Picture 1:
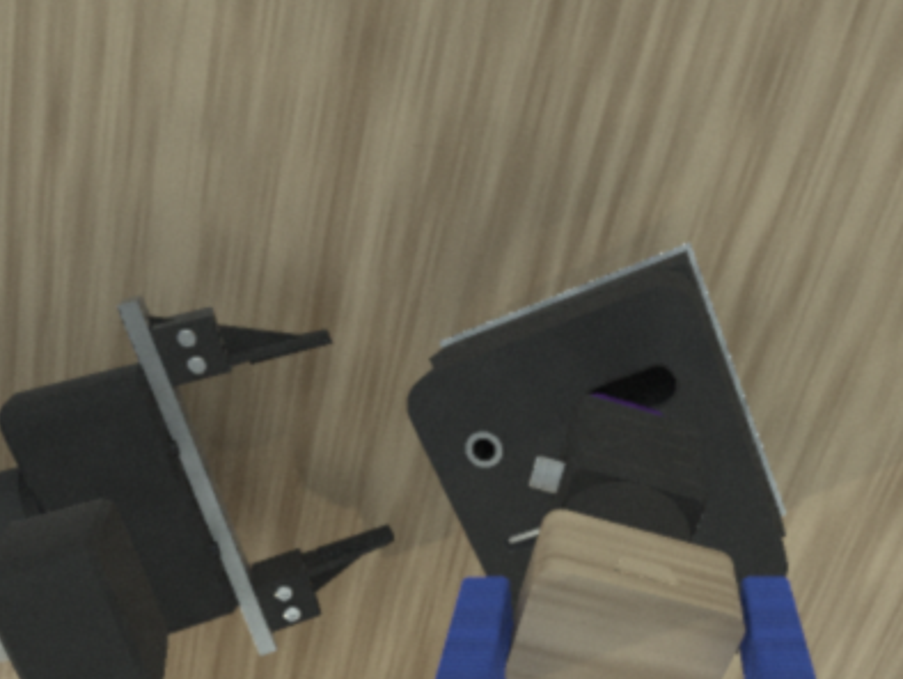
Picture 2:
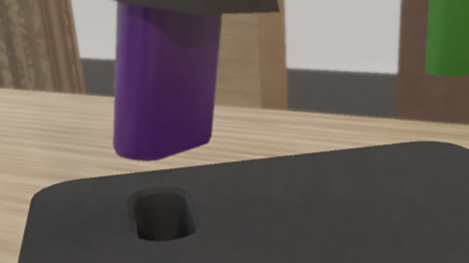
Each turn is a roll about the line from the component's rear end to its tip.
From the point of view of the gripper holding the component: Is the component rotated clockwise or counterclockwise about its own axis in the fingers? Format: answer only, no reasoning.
Clockwise

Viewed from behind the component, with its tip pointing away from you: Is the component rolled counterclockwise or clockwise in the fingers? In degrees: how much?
Clockwise, 18 degrees

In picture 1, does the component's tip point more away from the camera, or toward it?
Away
